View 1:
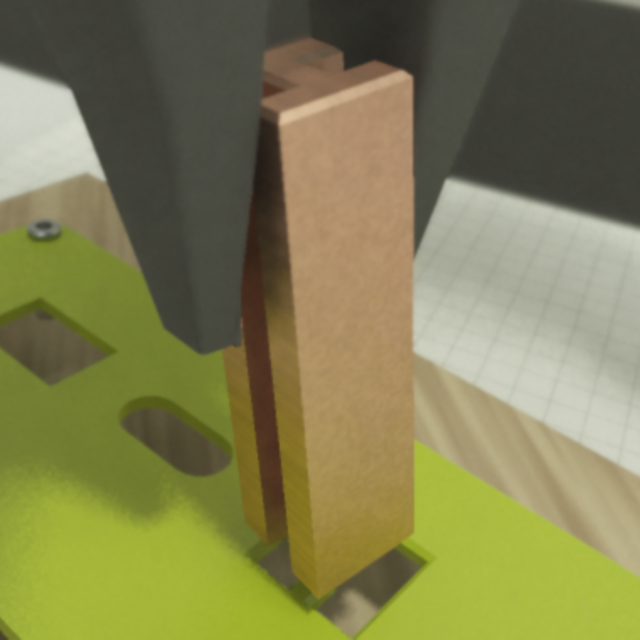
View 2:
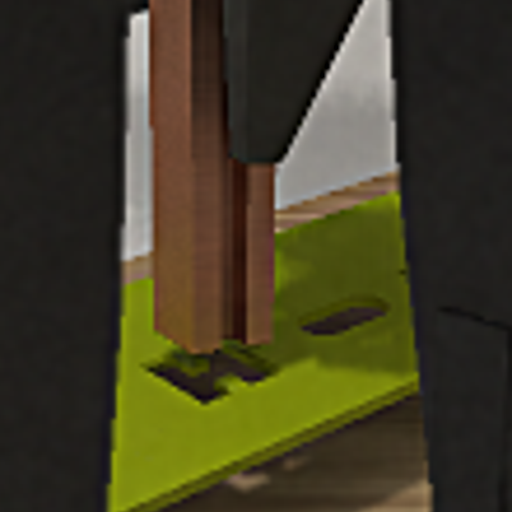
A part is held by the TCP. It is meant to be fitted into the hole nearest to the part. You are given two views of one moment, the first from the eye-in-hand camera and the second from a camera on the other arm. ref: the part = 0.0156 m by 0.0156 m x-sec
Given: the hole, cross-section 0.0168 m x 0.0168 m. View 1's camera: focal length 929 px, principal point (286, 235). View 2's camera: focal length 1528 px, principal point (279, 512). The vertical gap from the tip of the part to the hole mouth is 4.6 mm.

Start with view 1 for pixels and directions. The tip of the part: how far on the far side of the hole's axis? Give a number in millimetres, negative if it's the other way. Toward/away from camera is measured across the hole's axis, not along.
-0.6

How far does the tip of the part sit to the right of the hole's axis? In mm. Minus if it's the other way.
-2.1

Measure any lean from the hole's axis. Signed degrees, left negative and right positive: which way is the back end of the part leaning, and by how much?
-9°

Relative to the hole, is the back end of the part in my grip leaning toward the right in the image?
No

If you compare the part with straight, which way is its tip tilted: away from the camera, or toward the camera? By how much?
Away from the camera, 3 degrees

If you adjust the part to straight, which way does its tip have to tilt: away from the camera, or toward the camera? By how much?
Toward the camera, 3 degrees

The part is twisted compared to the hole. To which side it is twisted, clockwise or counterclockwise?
Clockwise

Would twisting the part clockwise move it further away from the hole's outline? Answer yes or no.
Yes
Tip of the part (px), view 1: (328, 531)
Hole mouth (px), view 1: (341, 556)
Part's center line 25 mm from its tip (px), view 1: (318, 380)
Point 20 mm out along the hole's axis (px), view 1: (361, 441)
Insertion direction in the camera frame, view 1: [-0.09, 0.87, 0.49]
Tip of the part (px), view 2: (212, 338)
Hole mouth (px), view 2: (211, 367)
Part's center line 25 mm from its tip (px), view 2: (212, 197)
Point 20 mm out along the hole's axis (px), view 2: (210, 263)
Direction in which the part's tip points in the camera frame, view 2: [-0.02, 0.91, 0.41]
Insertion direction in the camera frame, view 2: [-0.01, 0.83, 0.56]
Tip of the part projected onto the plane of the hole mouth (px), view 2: (212, 361)
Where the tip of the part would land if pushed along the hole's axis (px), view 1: (324, 556)
